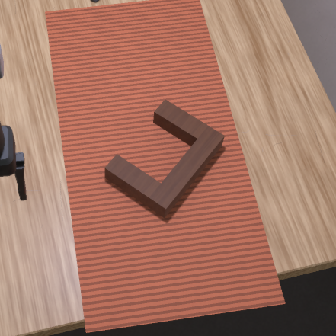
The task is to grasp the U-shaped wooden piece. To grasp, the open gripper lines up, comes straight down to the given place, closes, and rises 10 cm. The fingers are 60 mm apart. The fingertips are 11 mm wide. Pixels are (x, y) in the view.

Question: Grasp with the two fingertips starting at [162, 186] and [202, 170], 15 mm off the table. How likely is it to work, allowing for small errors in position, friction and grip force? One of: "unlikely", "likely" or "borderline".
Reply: unlikely
